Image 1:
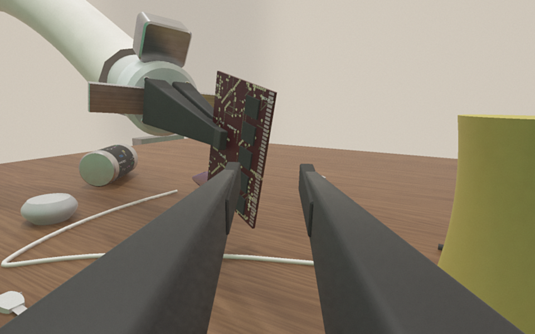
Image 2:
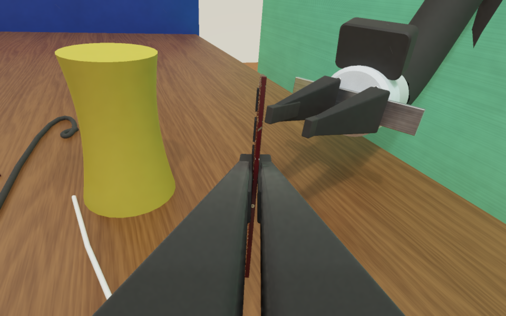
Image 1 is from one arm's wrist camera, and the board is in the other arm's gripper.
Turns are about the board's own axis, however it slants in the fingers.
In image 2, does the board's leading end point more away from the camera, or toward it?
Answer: away

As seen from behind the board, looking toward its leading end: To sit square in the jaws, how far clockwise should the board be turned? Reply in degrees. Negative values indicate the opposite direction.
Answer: -3.4

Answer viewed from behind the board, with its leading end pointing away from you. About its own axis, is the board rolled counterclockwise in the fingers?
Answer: no

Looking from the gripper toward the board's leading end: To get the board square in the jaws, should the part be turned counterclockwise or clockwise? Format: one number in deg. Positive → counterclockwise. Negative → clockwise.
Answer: 3.4
